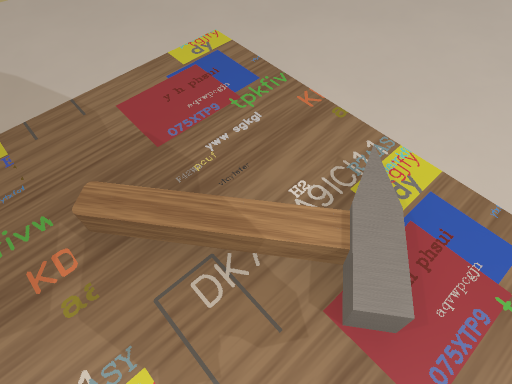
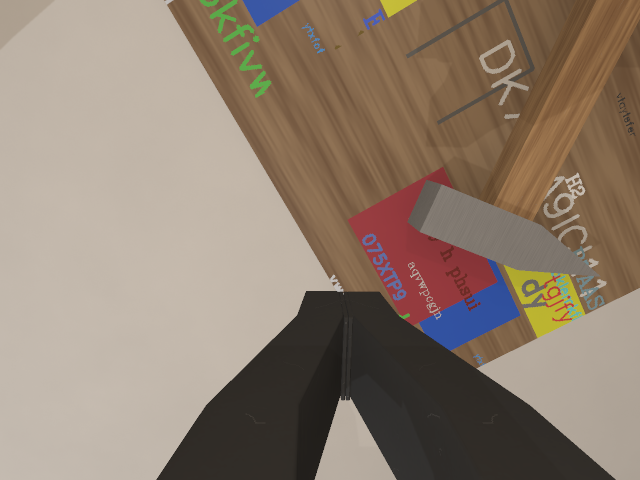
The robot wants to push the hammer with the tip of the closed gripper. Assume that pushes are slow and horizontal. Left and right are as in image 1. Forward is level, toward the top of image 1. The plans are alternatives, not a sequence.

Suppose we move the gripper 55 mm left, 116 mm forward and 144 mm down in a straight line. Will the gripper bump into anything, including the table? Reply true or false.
true

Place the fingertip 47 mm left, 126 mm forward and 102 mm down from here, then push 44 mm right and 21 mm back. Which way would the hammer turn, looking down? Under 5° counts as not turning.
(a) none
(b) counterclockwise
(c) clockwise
c

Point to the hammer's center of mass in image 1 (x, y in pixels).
(356, 241)
